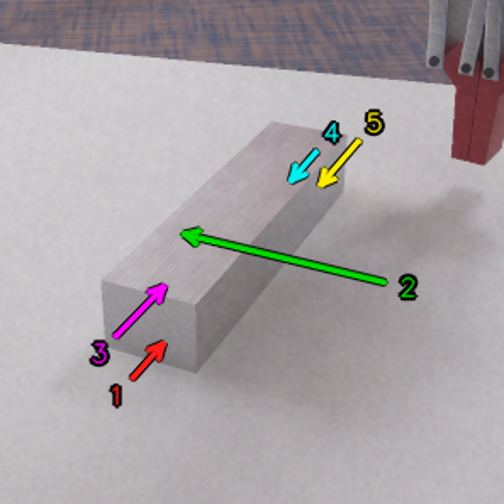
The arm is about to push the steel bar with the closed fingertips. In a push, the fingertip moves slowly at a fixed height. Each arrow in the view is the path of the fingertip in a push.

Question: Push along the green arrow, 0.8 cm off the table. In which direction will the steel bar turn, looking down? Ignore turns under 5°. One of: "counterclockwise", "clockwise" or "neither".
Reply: clockwise
